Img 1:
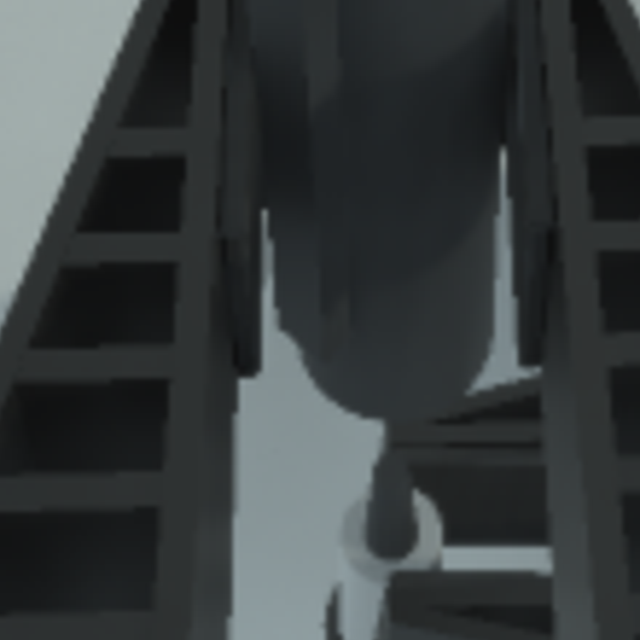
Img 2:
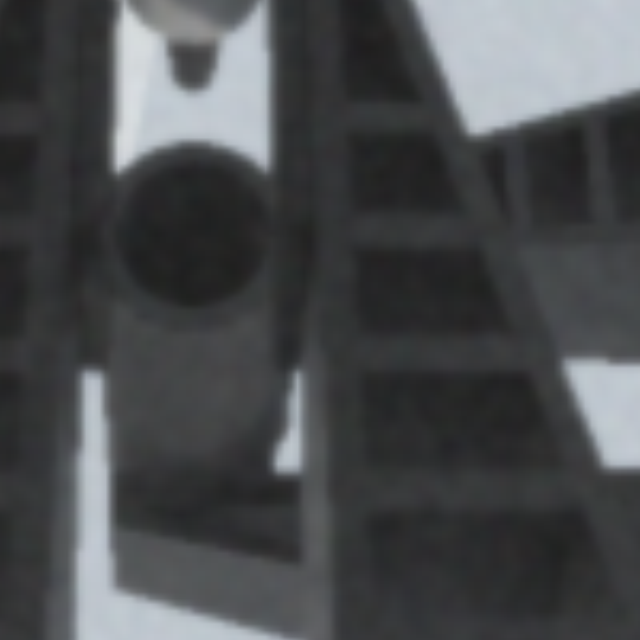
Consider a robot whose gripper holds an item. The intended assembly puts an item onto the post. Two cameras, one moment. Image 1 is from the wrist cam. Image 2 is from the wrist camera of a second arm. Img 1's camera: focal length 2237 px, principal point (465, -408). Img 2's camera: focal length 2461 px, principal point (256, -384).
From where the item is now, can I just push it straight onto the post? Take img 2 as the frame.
Yes. It's lined up and straight, so push it straight on.
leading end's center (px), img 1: (395, 329)
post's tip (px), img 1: (390, 471)
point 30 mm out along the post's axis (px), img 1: (387, 266)
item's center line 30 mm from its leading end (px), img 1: (391, 79)
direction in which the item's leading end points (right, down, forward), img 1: [-0.01, 0.72, 0.69]
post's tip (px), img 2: (193, 72)
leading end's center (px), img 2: (193, 232)
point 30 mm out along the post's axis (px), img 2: (192, 277)
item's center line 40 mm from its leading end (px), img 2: (191, 444)
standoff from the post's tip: 21.7 mm
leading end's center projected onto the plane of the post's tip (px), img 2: (193, 79)
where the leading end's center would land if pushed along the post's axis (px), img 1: (396, 471)
